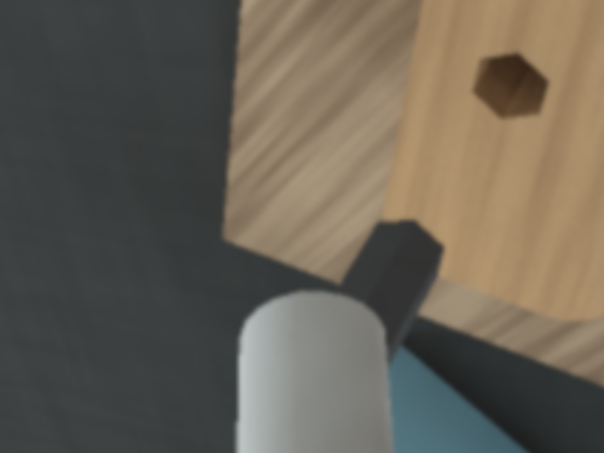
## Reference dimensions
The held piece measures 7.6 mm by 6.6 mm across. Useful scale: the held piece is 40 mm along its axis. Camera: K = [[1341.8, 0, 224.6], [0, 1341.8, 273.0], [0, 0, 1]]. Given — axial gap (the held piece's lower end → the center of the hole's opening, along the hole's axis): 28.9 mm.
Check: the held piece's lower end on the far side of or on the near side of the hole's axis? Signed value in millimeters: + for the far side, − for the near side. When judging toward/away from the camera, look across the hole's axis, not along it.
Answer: -0.2
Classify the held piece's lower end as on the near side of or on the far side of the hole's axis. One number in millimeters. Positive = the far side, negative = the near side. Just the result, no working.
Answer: -0.2
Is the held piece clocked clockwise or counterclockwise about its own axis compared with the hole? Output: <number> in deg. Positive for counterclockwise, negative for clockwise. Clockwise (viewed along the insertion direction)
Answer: 0
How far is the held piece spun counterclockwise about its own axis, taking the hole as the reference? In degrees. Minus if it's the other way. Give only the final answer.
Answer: 0
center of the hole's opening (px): (509, 86)
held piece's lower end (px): (407, 249)
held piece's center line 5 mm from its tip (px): (387, 283)
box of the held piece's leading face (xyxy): [372, 219, 444, 277]
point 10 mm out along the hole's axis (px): (479, 139)
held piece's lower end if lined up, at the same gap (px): (414, 254)
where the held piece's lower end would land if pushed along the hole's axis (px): (504, 81)
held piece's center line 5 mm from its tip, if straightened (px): (387, 283)
